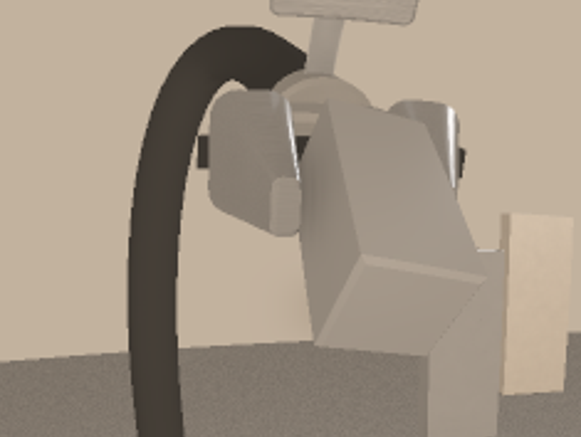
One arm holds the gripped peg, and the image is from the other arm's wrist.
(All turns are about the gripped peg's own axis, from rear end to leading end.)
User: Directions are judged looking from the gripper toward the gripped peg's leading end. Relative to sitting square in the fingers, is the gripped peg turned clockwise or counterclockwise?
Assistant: counterclockwise
